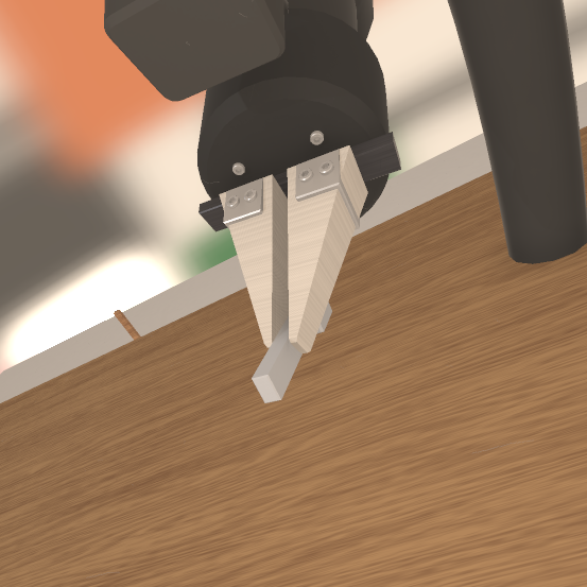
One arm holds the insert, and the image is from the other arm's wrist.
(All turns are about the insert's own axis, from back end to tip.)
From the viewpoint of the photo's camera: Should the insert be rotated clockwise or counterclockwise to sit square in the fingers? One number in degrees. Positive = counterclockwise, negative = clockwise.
-4
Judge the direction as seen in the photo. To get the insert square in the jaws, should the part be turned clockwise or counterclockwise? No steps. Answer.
Clockwise
